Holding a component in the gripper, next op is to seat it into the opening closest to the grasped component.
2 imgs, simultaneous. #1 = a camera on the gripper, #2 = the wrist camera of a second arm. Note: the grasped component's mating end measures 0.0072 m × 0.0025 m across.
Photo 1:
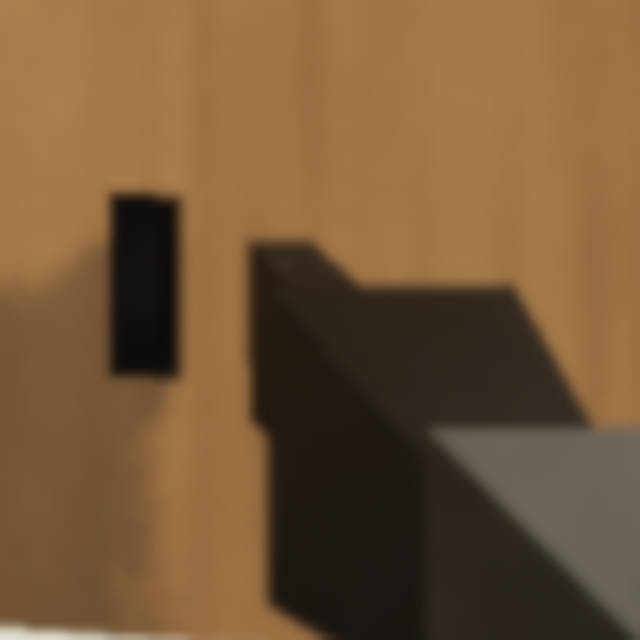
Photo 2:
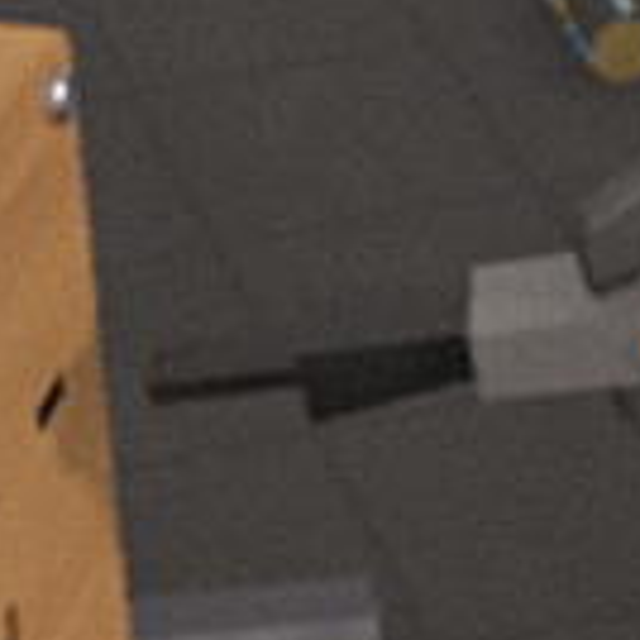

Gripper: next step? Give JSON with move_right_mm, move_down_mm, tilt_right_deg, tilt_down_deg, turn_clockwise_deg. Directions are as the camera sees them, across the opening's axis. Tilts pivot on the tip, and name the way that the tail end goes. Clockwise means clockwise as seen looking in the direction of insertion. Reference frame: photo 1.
{"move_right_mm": -4.4, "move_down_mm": -0.7, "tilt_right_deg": -9, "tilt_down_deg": -11, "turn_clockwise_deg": 2}
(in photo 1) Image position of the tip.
(277, 326)
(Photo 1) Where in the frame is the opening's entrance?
(145, 285)
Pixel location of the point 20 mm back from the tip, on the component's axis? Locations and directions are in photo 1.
(428, 486)
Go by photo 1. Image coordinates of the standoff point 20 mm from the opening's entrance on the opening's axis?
(175, 326)
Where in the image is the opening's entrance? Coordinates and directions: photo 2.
(50, 402)
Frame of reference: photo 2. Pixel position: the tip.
(152, 375)
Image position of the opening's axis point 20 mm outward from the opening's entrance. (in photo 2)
(241, 425)
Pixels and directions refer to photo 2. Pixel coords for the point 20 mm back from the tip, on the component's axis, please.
(351, 349)
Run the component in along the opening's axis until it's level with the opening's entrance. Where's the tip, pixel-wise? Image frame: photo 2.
(47, 362)
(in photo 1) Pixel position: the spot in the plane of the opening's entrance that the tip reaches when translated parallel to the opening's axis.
(254, 304)
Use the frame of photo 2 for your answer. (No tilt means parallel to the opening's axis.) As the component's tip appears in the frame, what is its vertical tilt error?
Tip tilted down
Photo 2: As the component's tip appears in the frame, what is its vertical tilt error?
Tip tilted down
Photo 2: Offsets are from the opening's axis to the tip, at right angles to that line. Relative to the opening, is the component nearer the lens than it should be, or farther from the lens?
Nearer
